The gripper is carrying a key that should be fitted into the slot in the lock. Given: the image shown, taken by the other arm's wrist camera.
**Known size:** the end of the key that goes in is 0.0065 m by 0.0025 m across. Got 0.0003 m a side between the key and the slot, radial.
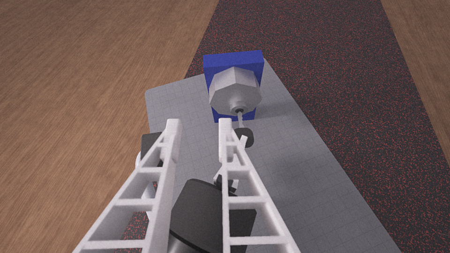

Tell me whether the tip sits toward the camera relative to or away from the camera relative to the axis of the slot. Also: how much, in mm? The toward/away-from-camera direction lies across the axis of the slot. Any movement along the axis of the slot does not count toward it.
Hard to tell from this view: somewhere between 2 mm toward and 10 mm away. A closer look or another angle would help.
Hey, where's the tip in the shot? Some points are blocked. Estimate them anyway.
(239, 112)
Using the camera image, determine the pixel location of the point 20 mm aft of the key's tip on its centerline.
(241, 124)
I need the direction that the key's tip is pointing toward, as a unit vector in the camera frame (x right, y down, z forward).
[-0.07, -0.88, 0.47]
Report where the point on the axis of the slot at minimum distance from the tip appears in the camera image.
(239, 111)
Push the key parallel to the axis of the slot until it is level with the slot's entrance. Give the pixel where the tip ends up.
(239, 111)
